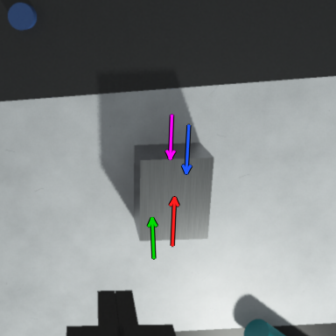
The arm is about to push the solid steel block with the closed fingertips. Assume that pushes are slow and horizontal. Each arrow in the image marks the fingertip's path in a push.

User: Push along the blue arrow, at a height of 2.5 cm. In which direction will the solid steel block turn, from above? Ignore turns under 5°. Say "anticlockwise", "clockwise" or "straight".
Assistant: clockwise
